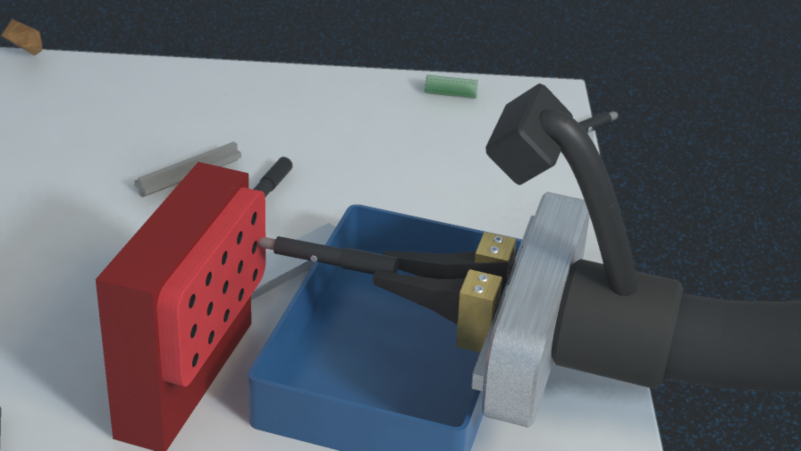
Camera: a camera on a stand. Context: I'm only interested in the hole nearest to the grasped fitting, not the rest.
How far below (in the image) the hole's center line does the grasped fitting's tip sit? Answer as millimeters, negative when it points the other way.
-3.4
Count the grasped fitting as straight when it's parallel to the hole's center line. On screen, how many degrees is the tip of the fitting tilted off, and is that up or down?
2.3°, down
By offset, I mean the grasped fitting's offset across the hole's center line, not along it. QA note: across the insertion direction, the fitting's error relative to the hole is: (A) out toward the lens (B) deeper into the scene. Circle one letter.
B
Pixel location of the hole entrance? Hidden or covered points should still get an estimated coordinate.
(254, 247)
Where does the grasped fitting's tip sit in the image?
(259, 241)
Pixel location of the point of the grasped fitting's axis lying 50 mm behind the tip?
(351, 259)
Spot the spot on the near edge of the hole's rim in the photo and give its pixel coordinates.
(252, 246)
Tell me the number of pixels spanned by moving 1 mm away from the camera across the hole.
0.6
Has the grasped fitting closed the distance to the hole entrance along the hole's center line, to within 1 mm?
yes
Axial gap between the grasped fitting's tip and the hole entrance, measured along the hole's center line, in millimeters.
0.6 mm
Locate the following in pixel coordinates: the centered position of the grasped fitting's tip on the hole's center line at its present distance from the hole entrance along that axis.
(255, 247)
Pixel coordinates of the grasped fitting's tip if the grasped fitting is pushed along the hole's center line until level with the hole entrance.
(258, 241)
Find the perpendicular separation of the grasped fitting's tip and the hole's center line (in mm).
5.7 mm
